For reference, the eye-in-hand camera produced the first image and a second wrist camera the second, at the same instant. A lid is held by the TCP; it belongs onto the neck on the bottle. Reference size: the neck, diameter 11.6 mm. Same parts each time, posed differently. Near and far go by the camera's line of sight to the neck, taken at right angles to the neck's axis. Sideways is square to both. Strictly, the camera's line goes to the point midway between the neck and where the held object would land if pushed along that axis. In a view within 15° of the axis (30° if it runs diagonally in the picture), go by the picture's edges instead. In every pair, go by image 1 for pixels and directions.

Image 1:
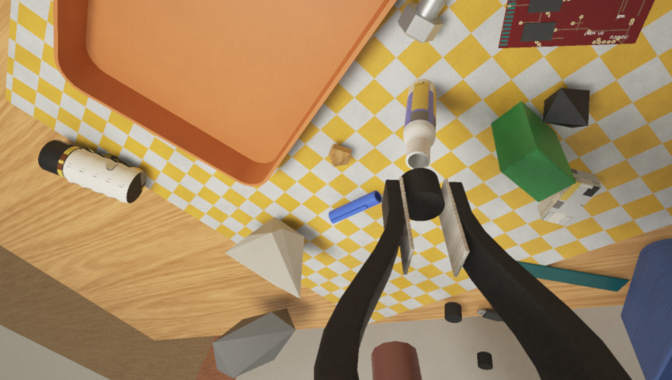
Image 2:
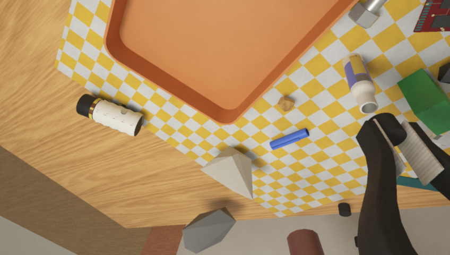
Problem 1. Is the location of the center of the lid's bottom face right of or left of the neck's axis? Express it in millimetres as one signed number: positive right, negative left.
+1

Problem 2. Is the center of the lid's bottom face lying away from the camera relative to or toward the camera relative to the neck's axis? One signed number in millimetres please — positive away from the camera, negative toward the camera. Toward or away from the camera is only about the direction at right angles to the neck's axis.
-5
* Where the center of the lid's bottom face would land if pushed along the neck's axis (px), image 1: (419, 153)

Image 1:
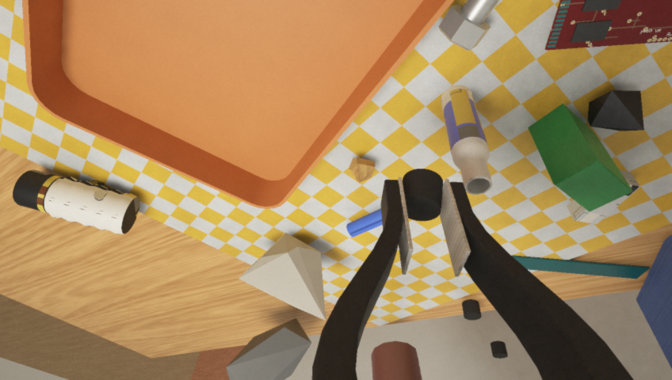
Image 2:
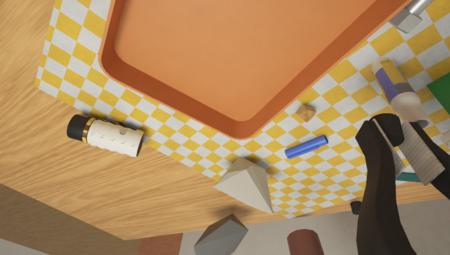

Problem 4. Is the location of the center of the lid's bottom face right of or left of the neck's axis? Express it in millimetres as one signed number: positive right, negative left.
-22

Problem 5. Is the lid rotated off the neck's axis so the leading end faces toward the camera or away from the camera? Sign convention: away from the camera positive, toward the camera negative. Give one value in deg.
-3

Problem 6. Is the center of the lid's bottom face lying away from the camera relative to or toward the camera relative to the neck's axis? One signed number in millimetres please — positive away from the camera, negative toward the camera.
-12
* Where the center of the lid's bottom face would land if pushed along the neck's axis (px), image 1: (422, 177)

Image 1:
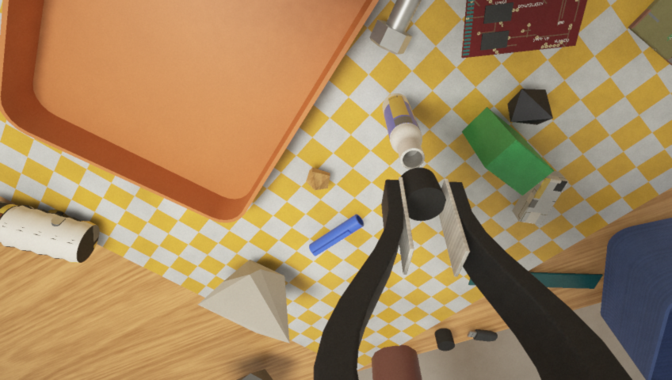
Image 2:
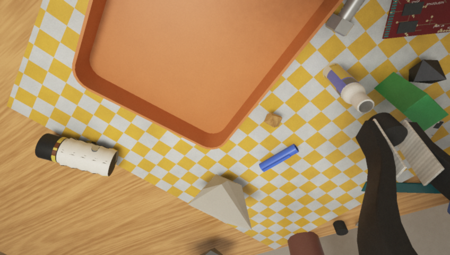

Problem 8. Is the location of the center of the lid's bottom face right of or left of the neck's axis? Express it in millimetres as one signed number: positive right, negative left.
-2

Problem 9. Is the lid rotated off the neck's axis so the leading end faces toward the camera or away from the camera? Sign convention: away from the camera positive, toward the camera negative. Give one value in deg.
-3
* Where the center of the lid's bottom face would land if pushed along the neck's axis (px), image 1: (408, 159)

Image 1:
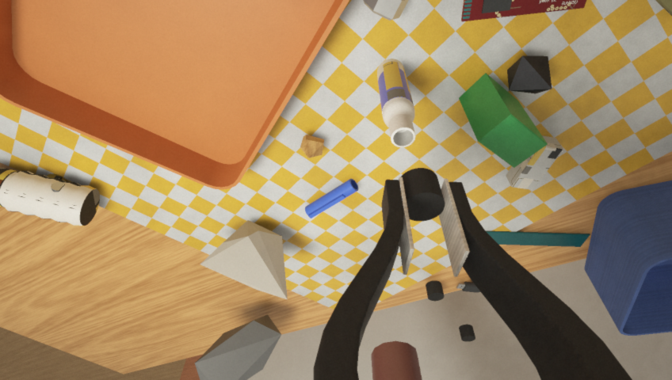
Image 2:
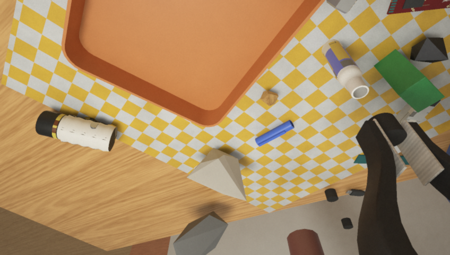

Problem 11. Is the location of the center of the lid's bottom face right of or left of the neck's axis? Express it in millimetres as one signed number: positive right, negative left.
+2

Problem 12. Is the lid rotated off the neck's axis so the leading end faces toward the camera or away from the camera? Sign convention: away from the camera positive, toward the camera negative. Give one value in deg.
-1

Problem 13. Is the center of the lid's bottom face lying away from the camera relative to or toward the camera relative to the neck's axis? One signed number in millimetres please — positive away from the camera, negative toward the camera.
+5
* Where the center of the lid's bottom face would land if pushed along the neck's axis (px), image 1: (409, 145)

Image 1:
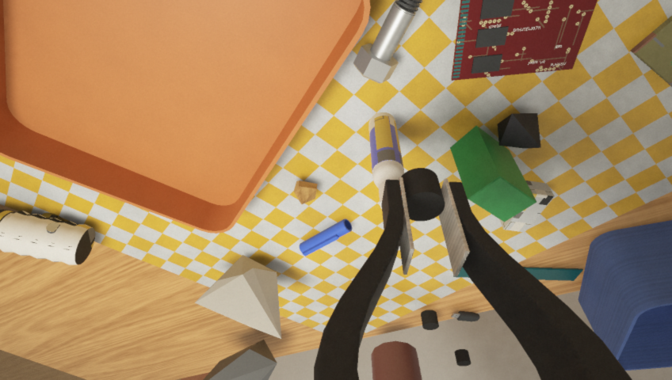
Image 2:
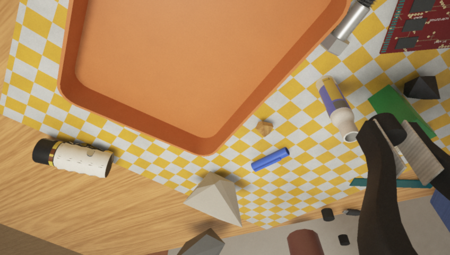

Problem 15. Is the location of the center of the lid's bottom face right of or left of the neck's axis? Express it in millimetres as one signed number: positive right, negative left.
+13

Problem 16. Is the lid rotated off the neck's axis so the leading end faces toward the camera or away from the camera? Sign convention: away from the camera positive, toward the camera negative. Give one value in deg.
0

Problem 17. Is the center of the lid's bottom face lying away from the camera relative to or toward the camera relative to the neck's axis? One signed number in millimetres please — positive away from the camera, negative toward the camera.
-17
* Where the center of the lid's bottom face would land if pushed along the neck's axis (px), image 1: (416, 173)

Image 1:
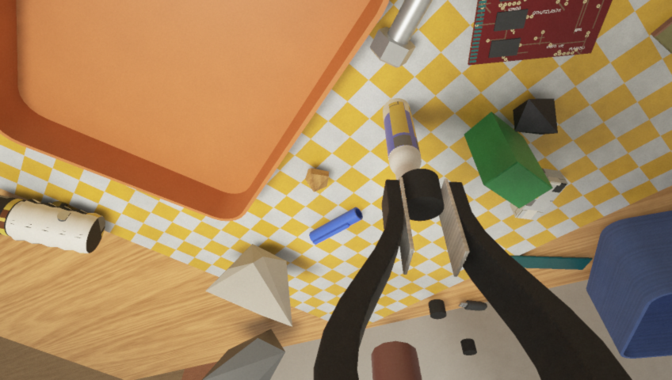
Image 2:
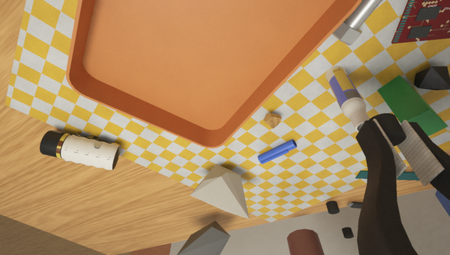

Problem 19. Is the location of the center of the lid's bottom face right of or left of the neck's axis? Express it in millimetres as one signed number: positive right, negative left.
+4

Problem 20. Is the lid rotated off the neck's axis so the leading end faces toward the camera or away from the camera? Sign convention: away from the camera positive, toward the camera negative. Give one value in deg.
-6

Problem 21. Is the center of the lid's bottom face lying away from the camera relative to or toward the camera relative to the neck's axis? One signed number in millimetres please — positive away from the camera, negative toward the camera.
-14
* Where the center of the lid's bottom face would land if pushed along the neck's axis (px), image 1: (415, 165)
